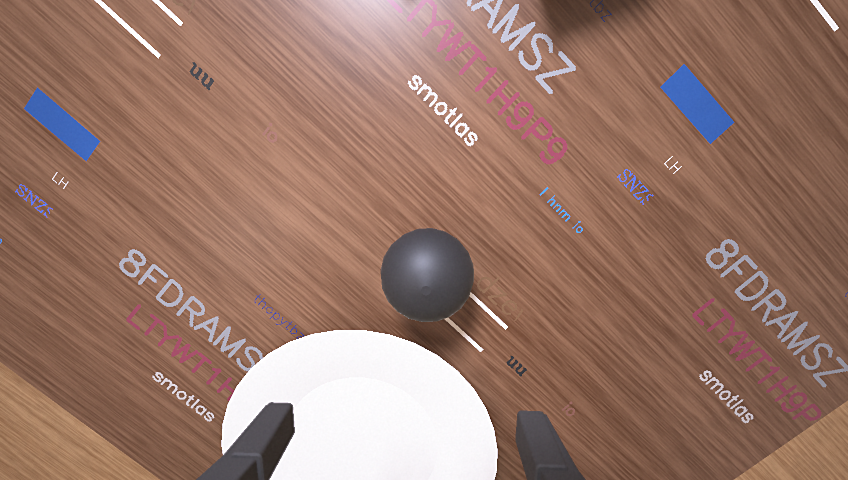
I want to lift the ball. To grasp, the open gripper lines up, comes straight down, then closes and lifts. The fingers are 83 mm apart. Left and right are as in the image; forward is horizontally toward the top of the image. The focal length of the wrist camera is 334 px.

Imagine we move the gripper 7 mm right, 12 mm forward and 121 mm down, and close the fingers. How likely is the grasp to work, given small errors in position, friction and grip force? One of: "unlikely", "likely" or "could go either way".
could go either way

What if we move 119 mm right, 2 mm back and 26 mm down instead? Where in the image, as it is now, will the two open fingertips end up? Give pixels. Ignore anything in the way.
(583, 385) and (776, 391)

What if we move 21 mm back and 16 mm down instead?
(313, 433) and (504, 440)

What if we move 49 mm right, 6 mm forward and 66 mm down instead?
(427, 326) and (577, 330)

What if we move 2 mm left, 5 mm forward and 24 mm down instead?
(311, 369) and (499, 374)
